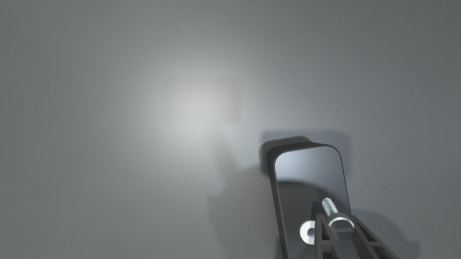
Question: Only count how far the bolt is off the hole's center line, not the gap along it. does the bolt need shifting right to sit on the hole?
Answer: no

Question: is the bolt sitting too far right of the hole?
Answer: yes

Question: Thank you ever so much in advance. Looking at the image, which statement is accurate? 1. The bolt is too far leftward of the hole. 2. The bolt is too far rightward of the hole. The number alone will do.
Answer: 2

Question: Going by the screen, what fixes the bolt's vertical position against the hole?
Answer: Bring it lower

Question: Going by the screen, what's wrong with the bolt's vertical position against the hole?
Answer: It's high

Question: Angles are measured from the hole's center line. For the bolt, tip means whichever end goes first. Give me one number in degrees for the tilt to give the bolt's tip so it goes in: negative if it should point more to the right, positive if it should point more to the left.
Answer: +6.2°

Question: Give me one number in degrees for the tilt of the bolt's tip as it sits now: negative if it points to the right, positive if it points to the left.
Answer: -6.2°

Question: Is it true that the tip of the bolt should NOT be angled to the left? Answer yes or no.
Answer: no

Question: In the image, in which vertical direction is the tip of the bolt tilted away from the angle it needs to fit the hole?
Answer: Up

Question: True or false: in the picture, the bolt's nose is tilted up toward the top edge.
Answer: True
